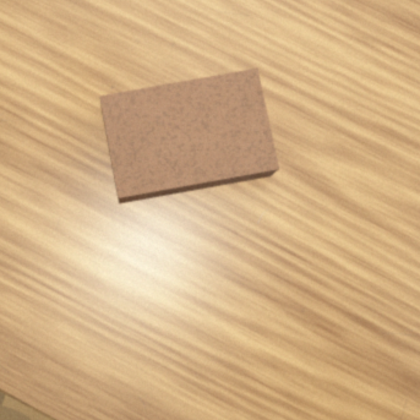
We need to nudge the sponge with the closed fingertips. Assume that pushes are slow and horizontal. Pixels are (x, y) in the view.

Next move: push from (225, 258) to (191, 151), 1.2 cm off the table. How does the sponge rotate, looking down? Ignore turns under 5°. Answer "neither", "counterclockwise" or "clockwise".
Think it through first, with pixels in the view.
In the view, it goes mostly up.
The center of mass is at (187, 137).
The push's line passes through the center of mass.
Pushing up, through the center of mass, slides it with almost no turn.
Answer: neither
